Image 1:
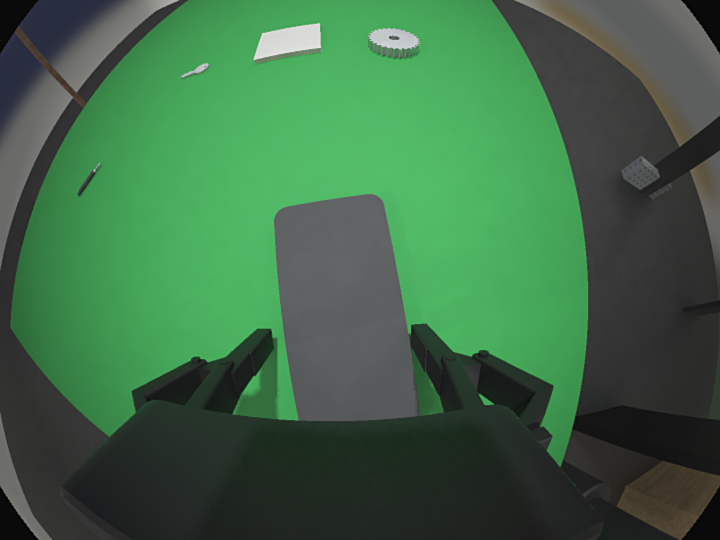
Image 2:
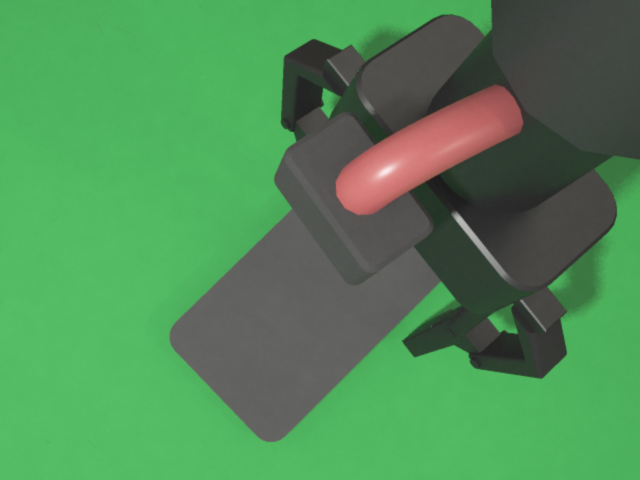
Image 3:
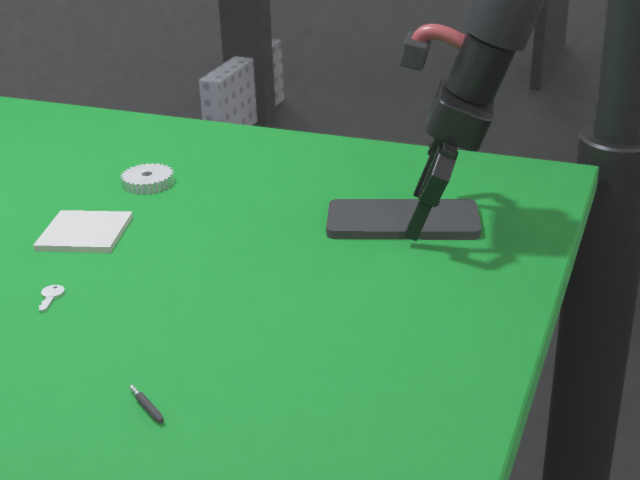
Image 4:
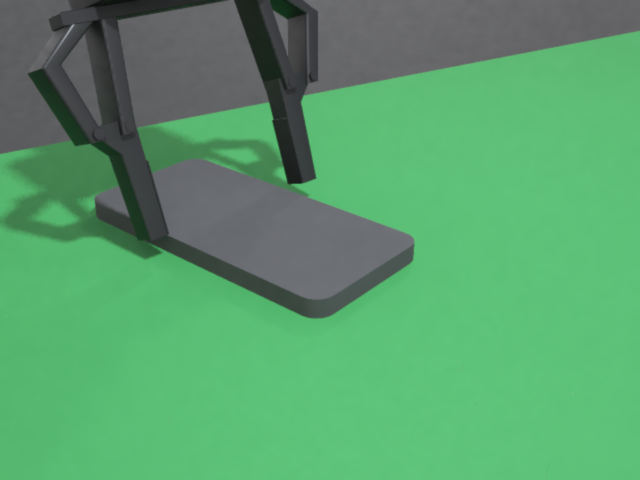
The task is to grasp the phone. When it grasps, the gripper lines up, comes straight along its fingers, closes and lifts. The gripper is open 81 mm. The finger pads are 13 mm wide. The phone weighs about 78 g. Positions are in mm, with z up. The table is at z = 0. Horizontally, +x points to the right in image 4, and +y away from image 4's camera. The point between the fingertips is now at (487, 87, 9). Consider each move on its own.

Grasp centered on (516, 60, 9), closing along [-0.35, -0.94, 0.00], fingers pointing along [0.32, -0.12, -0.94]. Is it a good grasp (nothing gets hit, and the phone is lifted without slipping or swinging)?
No

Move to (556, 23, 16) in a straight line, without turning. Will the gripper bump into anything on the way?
No

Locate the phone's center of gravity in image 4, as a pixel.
(247, 226)
